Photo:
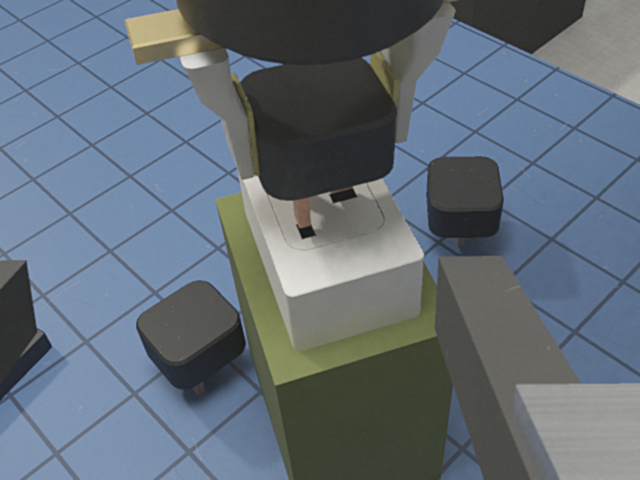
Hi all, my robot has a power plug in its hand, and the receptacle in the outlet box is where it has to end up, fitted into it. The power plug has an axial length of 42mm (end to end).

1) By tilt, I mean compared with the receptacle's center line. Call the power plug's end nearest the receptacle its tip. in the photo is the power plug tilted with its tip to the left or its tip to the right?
left
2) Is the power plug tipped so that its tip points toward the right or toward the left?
Its tip points toward the left.
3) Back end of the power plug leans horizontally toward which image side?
Right
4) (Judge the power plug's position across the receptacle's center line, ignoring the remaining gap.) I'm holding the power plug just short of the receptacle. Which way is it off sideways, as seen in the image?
Left.
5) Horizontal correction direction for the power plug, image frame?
right
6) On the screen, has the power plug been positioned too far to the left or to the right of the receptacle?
It has been positioned too far to the left.
